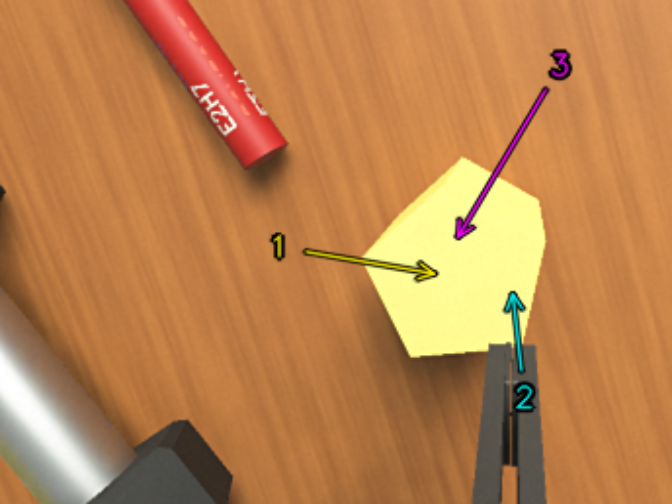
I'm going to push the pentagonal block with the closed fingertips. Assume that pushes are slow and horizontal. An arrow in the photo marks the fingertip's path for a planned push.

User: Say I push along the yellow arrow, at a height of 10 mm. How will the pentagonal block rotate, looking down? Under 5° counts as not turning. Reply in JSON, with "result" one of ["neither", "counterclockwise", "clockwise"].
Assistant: {"result": "counterclockwise"}
